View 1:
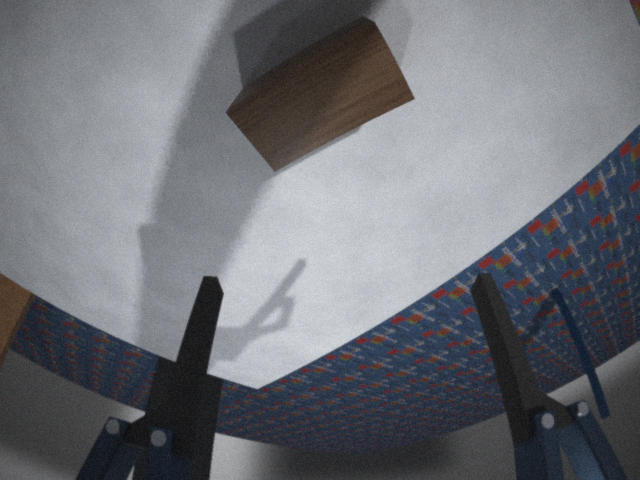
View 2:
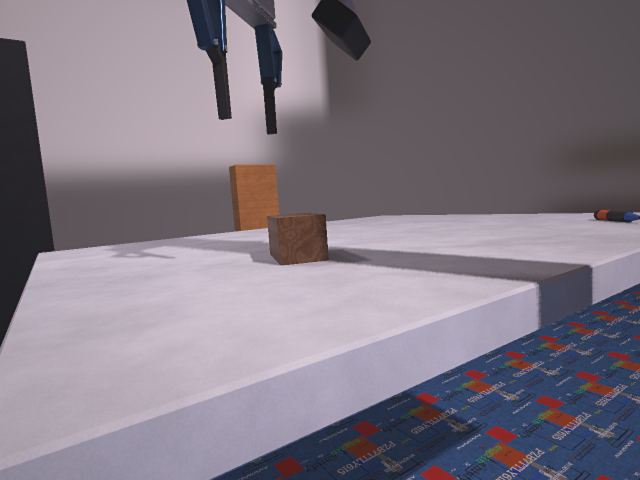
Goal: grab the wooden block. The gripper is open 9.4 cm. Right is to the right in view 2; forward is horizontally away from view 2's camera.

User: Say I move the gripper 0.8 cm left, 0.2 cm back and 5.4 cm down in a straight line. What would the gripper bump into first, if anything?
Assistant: Nothing
